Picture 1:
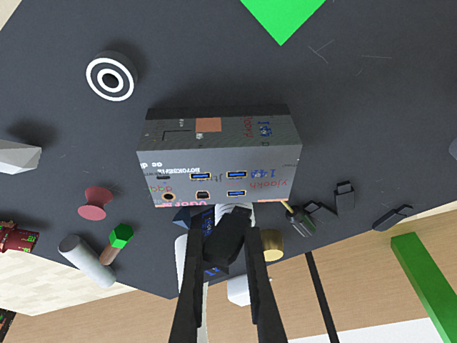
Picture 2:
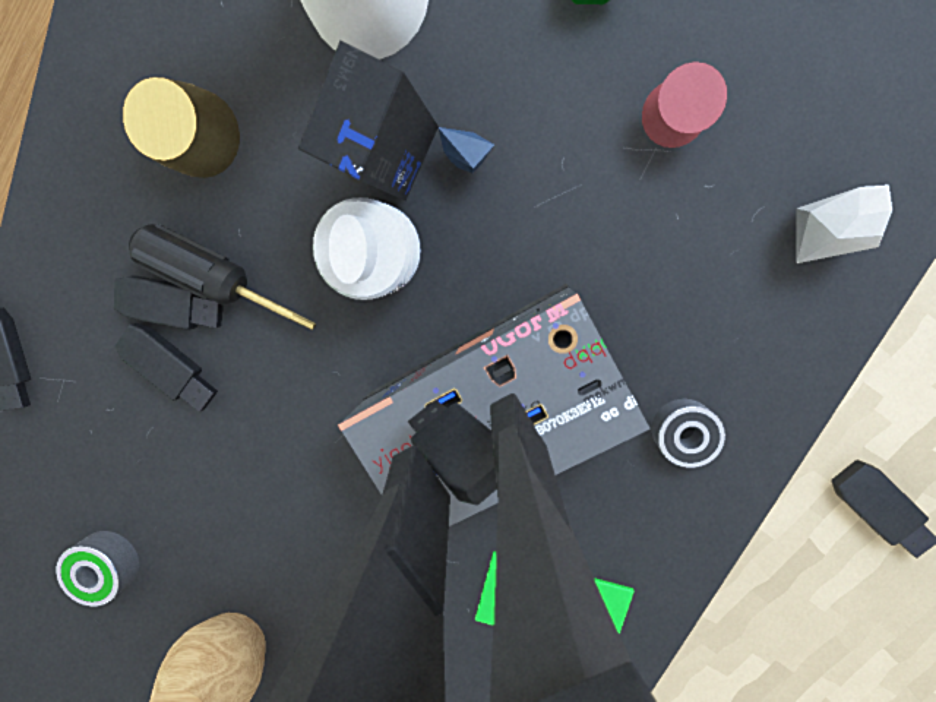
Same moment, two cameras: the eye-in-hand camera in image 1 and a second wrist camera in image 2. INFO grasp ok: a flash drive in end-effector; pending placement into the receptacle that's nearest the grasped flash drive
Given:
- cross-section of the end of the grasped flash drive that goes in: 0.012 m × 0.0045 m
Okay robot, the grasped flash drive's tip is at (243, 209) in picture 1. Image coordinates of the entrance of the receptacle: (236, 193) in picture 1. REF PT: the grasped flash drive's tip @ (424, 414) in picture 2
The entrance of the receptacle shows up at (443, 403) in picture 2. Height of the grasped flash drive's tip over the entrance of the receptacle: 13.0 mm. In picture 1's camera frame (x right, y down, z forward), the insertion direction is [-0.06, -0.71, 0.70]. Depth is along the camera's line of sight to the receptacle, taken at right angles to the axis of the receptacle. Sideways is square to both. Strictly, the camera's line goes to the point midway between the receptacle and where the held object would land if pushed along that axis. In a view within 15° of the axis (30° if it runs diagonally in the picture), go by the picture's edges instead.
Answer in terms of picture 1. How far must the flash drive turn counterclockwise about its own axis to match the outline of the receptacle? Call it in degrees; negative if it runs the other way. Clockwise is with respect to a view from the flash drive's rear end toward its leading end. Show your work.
Across its leading end, its midline runs from (235, 207) to (252, 211)
Matched to the receptacle, that would run from (235, 207) to (252, 212)
So it's rolled about 2° counterclockwise
Answer: -2
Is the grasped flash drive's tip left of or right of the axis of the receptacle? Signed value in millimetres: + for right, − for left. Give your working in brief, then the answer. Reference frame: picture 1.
Leading end at (243, 209), receptacle at (236, 193)
Gap along the axis ≈ 13.0 mm
Pushed straight in, it lands at (241, 194)
Its miss has a component of 5.1 px right
Scale that way ≈ 1.41 px/mm
Offset = 5.1 / 1.41 = 3.6 mm
Answer: +3.6
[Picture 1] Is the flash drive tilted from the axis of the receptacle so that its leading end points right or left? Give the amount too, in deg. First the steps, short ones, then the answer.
Leading end at (243, 209)
30 mm back along its center line: (227, 237)
If it were straight, that would be at (248, 251)
The difference has a component of 19.3 px left
At about 1.72 px/mm, that's 19.3 / 1.72 = 11.2 mm
Its rear end leans asin(11.2 / 30) = 22° that way, so its leading end points right
Answer: right, 22°
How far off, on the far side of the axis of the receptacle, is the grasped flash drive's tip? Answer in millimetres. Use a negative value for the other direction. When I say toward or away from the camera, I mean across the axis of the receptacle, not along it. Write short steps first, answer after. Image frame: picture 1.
Picture 1: leading end at (243, 209), receptacle at (236, 193)
Picture 2: leading end at (424, 414), receptacle at (443, 403)
Let g be the gap along the axis, d the offset away from picture 1's camera, and s the offset to the right in picture 1
s ≈ 3.6 mm
In picture 1 it looks 11.5 mm out along the axis: 0.77 g + 0.63 d - 0.01 s = 11.5
In picture 2 it looks -3.8 mm across the axis (right is positive): -0.88 d - 0.48 s = -3.8
Solving: g = 13.1 mm, d = 2.4 mm
Answer: +2.4
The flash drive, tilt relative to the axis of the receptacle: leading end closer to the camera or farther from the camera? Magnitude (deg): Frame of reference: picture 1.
farther, 22°
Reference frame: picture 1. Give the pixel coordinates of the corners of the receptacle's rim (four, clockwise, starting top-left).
(227, 191), (245, 190), (245, 195), (227, 196)
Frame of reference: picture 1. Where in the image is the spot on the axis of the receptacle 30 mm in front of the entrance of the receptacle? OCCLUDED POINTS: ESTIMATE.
(240, 230)
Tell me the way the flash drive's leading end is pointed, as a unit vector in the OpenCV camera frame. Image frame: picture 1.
[0.36, -0.40, 0.84]
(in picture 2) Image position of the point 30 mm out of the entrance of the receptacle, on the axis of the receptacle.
(429, 432)
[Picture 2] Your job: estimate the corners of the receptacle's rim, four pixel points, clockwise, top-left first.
(425, 405), (455, 389), (462, 400), (432, 416)
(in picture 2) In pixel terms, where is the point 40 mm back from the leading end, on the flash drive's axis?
(478, 467)
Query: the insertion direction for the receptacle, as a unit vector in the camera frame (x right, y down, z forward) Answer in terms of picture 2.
[0.09, -0.19, 0.98]
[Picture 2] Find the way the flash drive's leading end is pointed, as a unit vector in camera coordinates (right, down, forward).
[-0.43, -0.24, 0.87]
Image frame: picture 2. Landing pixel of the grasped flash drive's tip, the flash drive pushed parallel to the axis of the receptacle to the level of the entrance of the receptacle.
(431, 403)
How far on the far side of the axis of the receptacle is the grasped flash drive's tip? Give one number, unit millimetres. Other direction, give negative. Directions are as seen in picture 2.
+2.2
